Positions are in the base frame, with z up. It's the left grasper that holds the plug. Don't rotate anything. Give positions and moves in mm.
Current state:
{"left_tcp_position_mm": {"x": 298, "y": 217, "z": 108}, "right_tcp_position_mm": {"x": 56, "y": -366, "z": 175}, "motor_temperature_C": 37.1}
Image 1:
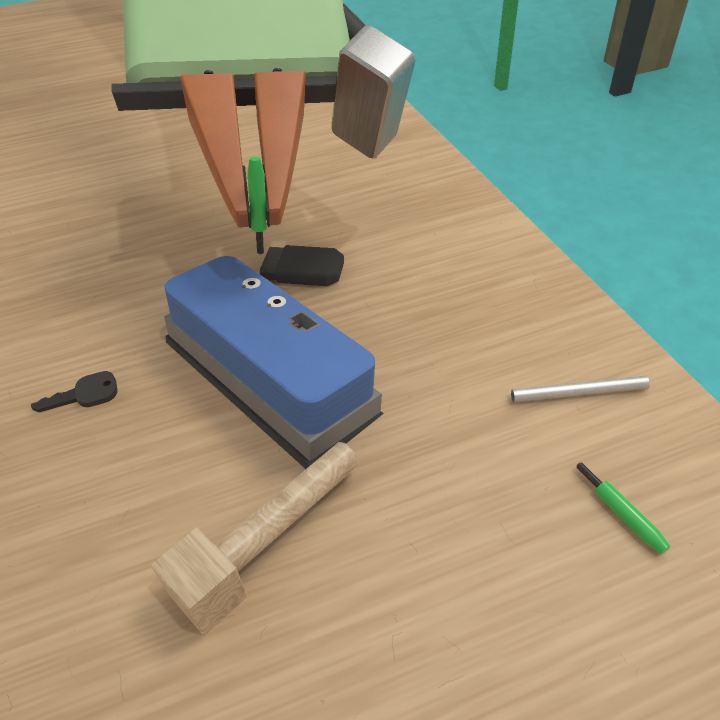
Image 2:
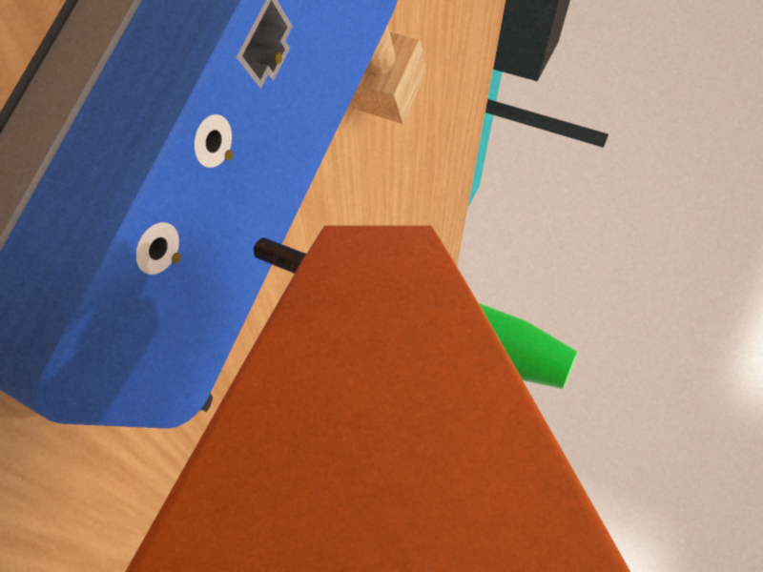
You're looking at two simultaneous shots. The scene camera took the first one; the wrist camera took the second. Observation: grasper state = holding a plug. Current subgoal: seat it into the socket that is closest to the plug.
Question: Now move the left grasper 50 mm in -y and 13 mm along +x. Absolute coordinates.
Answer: {"x": 311, "y": 167, "z": 108}
